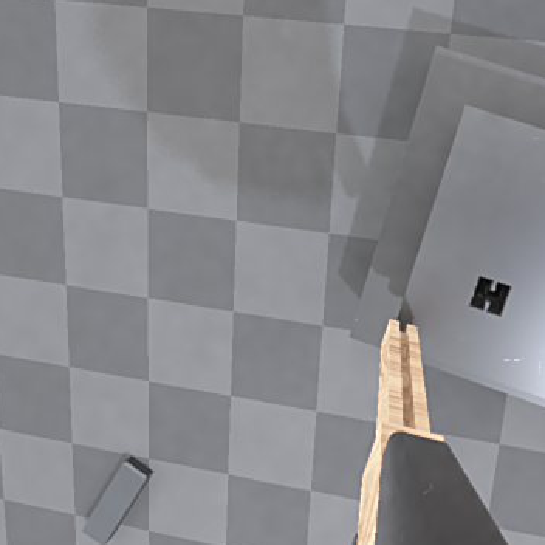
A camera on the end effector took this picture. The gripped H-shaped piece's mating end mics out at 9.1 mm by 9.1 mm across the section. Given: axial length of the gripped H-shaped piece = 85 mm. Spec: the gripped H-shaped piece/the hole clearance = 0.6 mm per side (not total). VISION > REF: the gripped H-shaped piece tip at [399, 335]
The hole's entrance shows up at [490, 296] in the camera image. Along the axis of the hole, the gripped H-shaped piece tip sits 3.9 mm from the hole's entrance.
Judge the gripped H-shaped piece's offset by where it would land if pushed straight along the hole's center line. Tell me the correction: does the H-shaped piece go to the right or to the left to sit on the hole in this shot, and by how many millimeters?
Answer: To the right, 25 millimeters
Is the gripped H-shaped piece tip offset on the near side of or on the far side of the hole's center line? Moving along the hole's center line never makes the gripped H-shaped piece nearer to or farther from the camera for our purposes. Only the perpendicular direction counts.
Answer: Far side
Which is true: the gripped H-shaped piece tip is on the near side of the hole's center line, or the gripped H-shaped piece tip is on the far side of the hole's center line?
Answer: Far side
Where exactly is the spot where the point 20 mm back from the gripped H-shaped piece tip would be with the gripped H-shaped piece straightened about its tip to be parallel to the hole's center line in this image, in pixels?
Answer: [385, 362]
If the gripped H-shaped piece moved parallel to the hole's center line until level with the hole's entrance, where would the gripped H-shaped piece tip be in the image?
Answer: [401, 330]
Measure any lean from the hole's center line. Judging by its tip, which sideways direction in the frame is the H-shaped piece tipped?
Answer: Left
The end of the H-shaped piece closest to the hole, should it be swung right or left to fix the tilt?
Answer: It should be swung right.
